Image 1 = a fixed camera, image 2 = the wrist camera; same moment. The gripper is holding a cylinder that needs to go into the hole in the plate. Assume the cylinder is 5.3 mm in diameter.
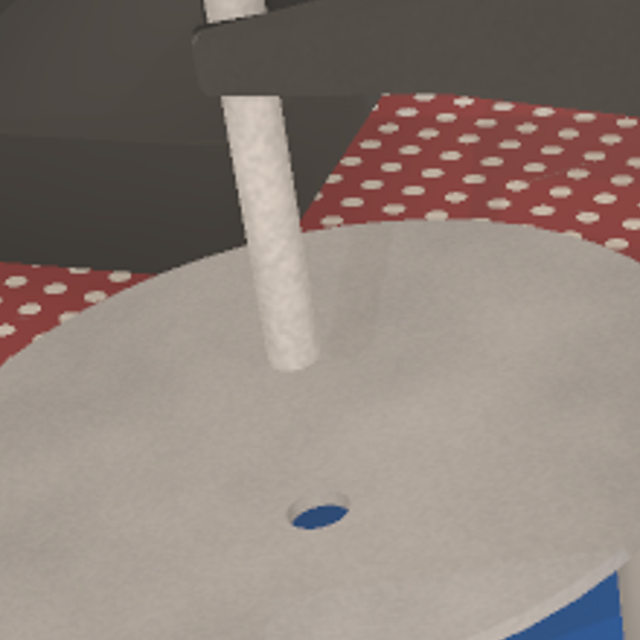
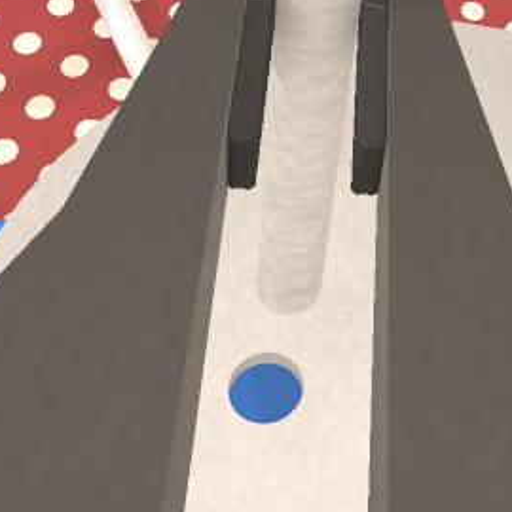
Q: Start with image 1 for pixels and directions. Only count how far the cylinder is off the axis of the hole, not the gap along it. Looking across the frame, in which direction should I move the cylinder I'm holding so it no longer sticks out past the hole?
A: To the left.
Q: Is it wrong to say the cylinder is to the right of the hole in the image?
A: No
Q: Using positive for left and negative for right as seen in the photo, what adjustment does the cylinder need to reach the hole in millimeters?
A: +0.9 mm
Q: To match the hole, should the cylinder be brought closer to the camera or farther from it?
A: Closer
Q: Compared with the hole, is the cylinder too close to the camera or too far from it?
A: Too far
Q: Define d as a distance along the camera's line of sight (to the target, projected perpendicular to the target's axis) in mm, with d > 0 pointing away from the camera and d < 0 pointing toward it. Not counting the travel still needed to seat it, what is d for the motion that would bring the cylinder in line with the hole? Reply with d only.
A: -1.3
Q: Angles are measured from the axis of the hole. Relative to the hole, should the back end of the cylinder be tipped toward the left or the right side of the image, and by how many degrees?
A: Toward the left side, 2 degrees
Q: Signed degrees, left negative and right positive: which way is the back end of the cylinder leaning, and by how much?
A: +2°
